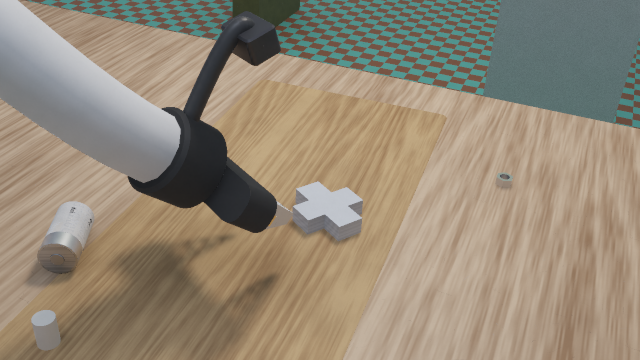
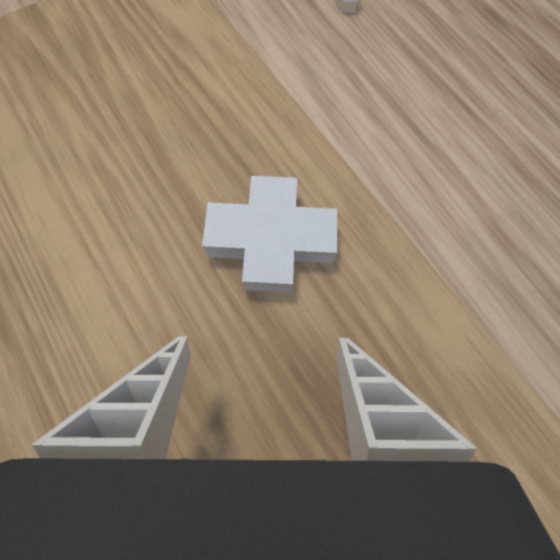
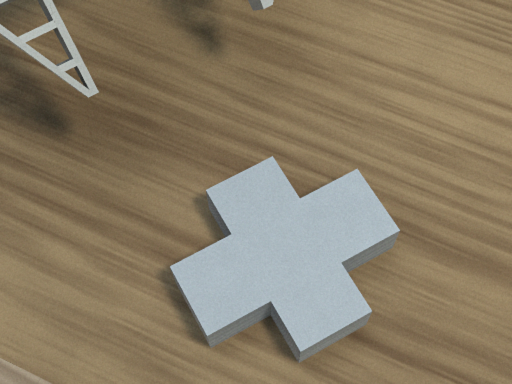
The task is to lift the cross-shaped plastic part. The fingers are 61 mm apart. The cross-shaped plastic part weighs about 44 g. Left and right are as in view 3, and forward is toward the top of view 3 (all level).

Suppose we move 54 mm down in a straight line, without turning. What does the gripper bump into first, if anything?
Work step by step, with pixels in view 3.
Path of the gripper's tip: (179, 49) to (194, 130)
Height above the table: 45 mm to -8 mm
After 42 mm, a finger hits the table at (260, 75).
Answer: The table
